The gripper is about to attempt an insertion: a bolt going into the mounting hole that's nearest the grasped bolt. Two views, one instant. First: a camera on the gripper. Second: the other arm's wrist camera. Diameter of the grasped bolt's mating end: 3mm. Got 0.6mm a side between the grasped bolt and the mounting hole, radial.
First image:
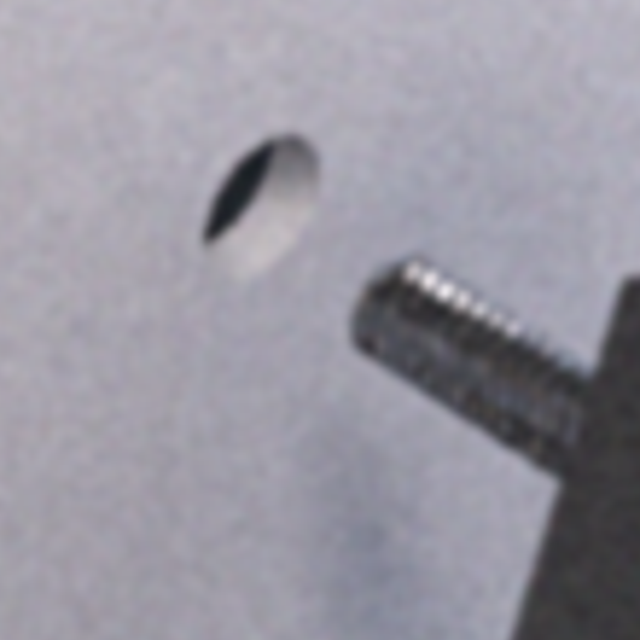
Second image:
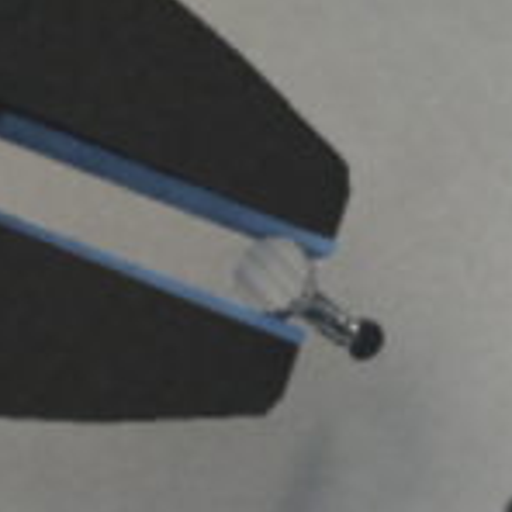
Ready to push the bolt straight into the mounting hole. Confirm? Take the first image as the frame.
Yes. It's lined up and straight, so push it straight in.
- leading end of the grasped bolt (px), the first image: (386, 301)
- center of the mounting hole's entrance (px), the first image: (262, 207)
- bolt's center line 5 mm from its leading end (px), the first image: (528, 393)
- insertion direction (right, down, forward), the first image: [-0.72, -0.47, 0.51]
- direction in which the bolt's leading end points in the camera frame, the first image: [-0.72, -0.47, 0.51]
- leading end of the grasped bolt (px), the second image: (344, 332)
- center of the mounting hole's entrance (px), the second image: (363, 339)
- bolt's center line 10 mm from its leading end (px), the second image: (307, 303)
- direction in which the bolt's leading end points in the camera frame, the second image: [0.39, 0.33, 0.86]
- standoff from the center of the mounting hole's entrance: 0.45 cm
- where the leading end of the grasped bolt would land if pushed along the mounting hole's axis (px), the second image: (360, 344)
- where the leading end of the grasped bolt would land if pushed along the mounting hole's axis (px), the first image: (264, 222)
